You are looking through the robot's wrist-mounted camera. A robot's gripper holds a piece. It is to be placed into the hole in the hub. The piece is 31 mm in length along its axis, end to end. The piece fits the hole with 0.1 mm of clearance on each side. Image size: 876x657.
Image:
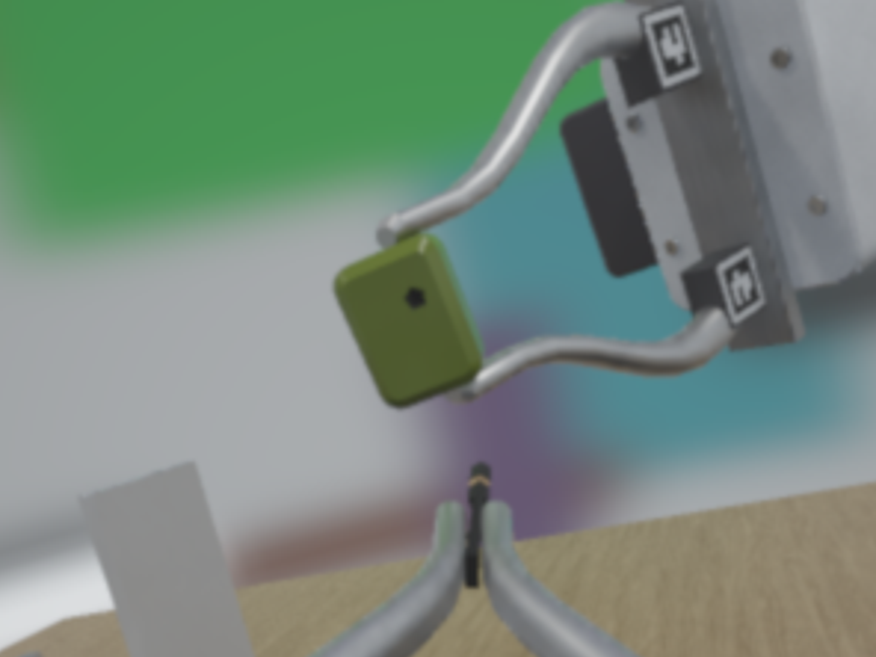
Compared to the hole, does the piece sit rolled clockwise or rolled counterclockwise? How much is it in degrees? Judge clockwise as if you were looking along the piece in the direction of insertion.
Unclear from this view: somewhere between 47° clockwise and 15° clockwise. I'd look again from closer, or from another side.

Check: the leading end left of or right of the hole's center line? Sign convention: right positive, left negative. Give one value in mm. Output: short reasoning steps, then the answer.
Leading end at [481, 469], hole at [415, 298]
Gap along the axis ≈ 2.9 mm
Pushed straight in, it lands at [481, 464]
Its miss has a component of 64.7 px right
Scale that way ≈ 5.43 px/mm
Offset = 64.7 / 5.43 = 11.9 mm
Answer: 11.9

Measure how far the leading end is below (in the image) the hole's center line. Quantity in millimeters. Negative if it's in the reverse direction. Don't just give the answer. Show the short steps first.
Leading end at [481, 469], hole at [415, 298]
Gap along the axis ≈ 2.9 mm
Pushed straight in, it lands at [481, 464]
Its miss has a component of 165.7 px down in the image
Scale that way ≈ 5.38 px/mm
Offset = 165.7 / 5.38 = 30.8 mm
Answer: 30.8

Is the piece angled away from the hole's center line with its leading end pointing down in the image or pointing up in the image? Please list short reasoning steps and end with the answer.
Leading end at [481, 469]
30 mm back along its center line: [471, 570]
If it were straight, that would be at [475, 530]
The difference has a component of 42.4 px down in the image
At about 5.86 px/mm, that's 42.4 / 5.86 = 7.2 mm
Its tail end leans asin(7.2 / 30) = 14° that way, so its leading end points up in the image
Answer: up
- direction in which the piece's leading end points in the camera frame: [0.06, -0.58, 0.81]
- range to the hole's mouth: 15.8 cm
